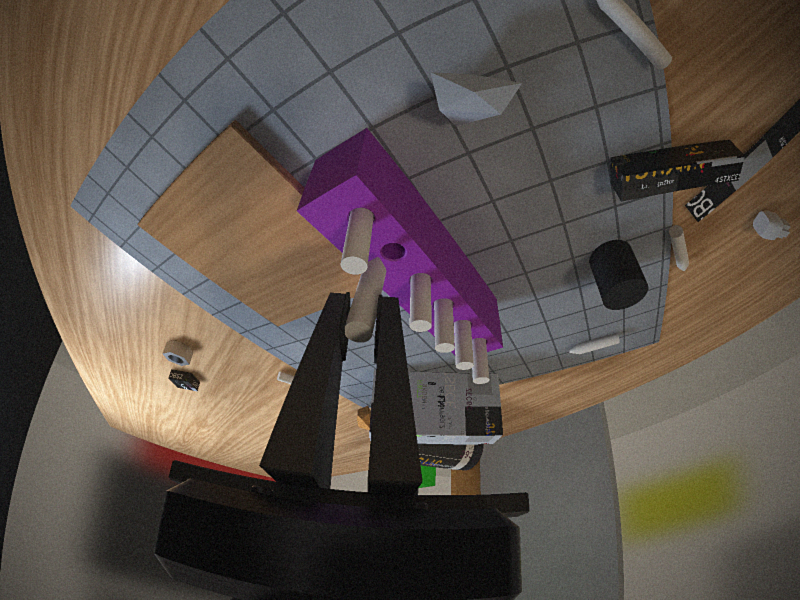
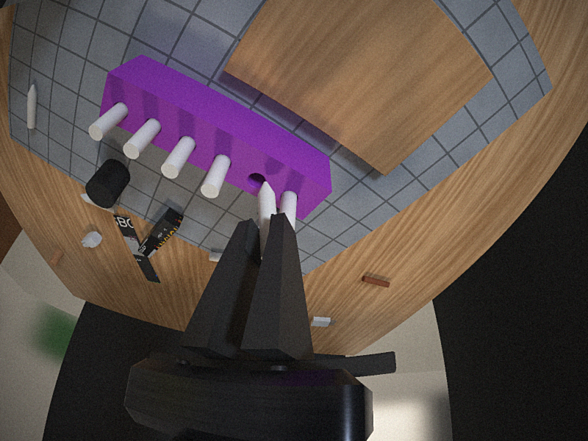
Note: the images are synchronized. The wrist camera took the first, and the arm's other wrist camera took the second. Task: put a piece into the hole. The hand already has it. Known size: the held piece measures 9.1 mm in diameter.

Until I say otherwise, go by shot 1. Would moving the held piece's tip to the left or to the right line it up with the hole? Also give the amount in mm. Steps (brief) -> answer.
Tip at (377, 259), hole at (393, 252)
Gap along the axis ≈ 4.4 mm
Pushed straight in, it lands at (378, 251)
Its miss has a component of 15.1 px to the left
Scale that way ≈ 2.42 px/mm
Offset = 15.1 / 2.42 = 6.2 mm
So: right, 6.2 mm
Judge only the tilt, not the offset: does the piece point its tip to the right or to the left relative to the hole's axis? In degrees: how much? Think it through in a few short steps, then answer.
Tip at (377, 259)
30 mm back along its center line: (365, 305)
If it were straight, that would be at (371, 321)
The difference has a component of 7.1 px to the left
At about 2.87 px/mm, that's 7.1 / 2.87 = 2.5 mm
Its back end leans asin(2.5 / 30) = 5° that way, so its tip points to the right
So: right, 5 deg
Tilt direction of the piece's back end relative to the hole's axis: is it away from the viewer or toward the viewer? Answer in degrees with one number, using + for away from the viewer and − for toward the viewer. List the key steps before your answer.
If it were straight, the piece would be seen about 48° from end-on
It's seen about 33° from end-on
Its back end leans 48 - 33 = 15° toward the viewer, so its tip points away from the viewer
So: -15
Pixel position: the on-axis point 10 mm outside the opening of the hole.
(392, 270)
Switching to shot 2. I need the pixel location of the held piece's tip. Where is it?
(265, 182)
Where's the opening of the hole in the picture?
(256, 180)
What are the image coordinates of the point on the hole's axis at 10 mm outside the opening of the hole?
(253, 192)
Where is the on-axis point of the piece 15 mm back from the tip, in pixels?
(267, 206)
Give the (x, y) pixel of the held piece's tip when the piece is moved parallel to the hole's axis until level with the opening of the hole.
(266, 177)
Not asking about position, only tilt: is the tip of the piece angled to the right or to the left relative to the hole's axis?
left
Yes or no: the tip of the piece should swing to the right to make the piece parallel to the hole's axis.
yes
